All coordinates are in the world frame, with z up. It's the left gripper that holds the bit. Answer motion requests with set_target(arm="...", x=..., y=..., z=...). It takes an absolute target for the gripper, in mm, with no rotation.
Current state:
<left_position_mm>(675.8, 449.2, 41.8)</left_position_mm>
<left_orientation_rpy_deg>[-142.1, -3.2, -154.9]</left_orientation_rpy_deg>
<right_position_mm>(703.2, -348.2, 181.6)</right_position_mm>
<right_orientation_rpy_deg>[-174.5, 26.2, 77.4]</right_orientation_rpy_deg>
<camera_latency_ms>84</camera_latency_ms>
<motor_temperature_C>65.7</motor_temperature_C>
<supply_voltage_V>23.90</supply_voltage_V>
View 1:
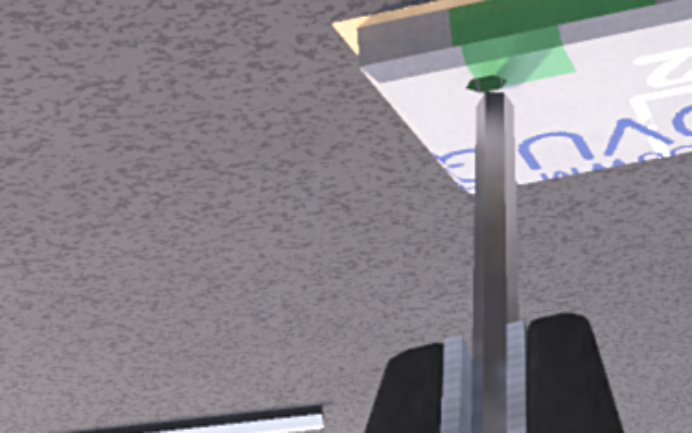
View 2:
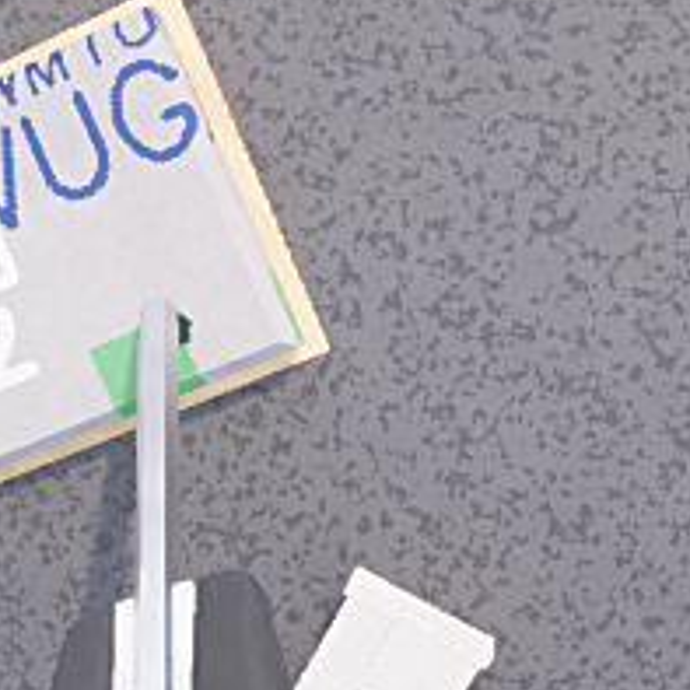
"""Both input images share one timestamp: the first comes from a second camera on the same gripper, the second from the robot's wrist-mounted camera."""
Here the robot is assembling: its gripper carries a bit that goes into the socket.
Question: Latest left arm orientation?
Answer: [-142.1, -3.2, -154.9]
